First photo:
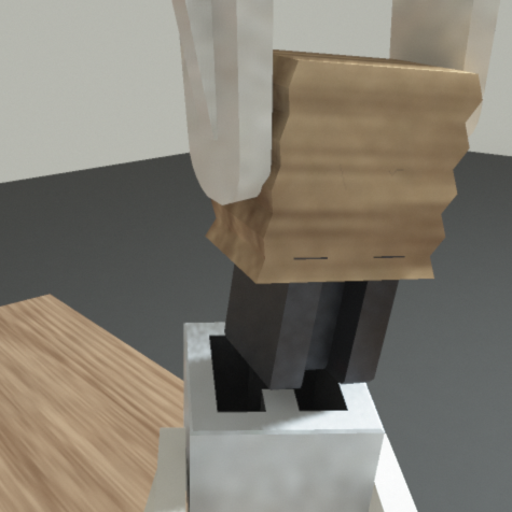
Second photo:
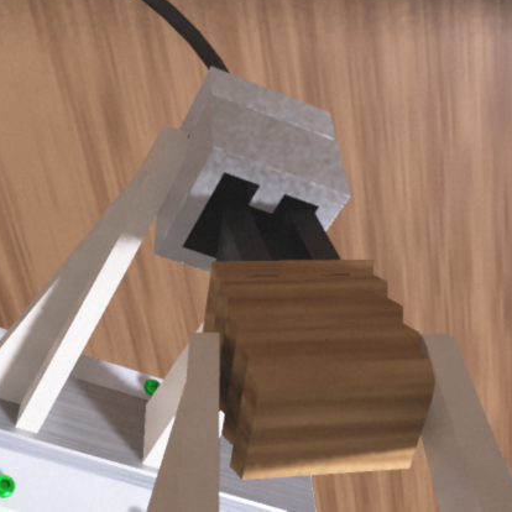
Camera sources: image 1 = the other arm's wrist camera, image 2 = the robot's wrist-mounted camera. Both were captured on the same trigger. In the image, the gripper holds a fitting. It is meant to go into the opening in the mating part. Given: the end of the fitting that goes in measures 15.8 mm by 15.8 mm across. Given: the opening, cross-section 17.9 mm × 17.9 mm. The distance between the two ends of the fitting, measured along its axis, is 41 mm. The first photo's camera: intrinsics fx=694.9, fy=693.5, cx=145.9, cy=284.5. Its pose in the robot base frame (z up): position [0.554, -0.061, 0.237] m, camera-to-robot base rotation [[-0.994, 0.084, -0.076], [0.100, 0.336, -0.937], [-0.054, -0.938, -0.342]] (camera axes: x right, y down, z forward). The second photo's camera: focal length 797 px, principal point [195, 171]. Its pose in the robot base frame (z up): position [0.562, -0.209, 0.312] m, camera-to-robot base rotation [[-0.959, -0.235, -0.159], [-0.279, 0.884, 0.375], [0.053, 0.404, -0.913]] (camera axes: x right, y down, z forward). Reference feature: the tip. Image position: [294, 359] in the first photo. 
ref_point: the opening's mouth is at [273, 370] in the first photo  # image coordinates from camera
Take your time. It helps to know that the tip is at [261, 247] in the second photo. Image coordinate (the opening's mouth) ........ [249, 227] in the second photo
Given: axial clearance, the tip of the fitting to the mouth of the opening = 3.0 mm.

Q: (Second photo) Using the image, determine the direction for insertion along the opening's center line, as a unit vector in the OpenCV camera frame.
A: [0.01, -0.58, 0.81]
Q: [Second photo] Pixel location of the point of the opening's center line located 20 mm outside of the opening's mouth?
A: [255, 310]
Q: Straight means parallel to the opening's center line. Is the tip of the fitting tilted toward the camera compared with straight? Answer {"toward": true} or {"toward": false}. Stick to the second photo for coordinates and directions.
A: {"toward": false}
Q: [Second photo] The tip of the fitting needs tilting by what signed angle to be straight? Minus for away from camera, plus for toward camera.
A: +5°
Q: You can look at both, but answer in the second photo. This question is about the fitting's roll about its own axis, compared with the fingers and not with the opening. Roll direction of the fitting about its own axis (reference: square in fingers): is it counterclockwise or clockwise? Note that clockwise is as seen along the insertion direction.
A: Clockwise
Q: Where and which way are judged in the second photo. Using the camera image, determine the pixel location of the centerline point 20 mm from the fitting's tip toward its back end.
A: [292, 322]
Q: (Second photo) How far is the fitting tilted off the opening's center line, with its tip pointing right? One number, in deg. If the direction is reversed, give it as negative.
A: -11
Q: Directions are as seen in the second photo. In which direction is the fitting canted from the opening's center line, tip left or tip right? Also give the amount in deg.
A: 11 deg left
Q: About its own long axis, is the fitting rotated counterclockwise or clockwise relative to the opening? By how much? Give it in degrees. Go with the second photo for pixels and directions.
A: 17 deg counterclockwise
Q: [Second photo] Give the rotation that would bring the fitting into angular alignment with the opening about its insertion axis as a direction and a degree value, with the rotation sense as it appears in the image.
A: clockwise 17 deg
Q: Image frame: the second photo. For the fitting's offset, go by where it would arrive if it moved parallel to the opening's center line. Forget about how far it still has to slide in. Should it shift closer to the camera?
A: Yes
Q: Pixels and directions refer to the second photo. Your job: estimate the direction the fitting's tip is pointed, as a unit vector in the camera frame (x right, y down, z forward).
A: [-0.17, -0.49, 0.86]
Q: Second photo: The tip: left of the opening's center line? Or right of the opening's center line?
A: Right
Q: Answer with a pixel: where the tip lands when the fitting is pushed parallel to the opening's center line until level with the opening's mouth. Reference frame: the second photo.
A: [260, 236]
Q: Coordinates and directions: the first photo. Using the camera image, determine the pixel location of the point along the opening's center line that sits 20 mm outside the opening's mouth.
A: [283, 252]
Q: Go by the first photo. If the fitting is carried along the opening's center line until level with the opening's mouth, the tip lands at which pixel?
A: [293, 375]
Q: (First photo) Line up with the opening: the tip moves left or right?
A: Left
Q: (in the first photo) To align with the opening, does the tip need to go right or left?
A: Left
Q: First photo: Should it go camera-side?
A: No.
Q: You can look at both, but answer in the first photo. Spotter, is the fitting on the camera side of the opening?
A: Yes
